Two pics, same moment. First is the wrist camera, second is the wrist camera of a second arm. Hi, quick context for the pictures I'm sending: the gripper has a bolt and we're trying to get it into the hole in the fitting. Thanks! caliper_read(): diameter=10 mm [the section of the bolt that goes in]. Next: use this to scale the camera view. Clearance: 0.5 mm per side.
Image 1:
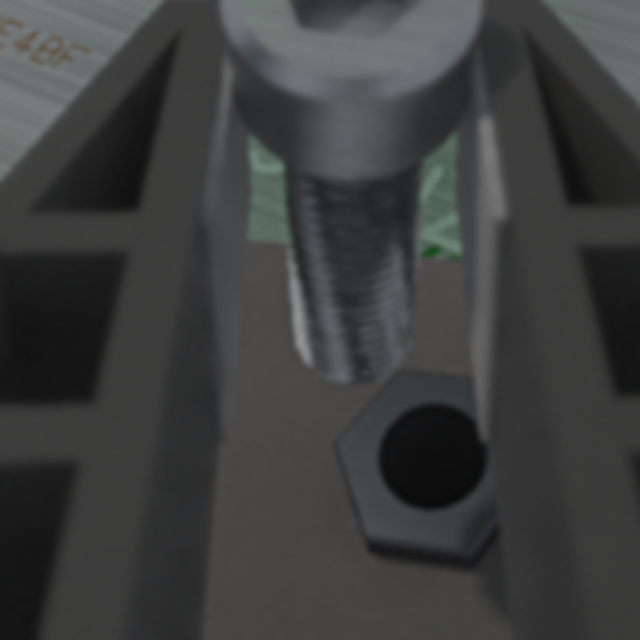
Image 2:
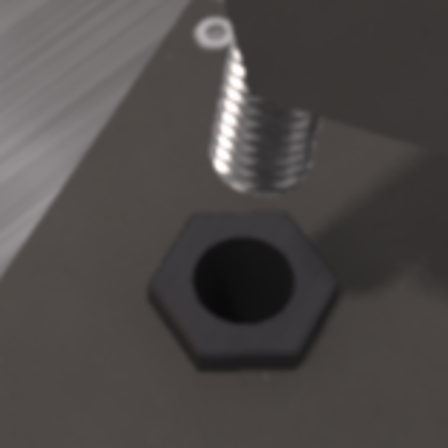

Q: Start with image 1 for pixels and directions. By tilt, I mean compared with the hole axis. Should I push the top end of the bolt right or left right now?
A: Left

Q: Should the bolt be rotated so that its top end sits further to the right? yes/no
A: no

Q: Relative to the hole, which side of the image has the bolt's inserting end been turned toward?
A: Left

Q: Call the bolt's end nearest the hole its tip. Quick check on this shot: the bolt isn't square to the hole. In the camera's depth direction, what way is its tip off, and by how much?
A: Away from the camera, 7°

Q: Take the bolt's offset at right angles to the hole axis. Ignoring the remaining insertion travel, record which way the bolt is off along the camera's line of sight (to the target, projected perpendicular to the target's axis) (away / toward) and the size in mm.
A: Toward, 1.1 mm

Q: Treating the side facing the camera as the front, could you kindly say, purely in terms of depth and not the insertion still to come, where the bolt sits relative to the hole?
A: In front of it

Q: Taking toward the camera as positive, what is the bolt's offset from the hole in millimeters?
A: 1.1 mm

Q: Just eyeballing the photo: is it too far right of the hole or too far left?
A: It's too far left.

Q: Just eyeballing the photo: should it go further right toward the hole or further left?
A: It should go further right.
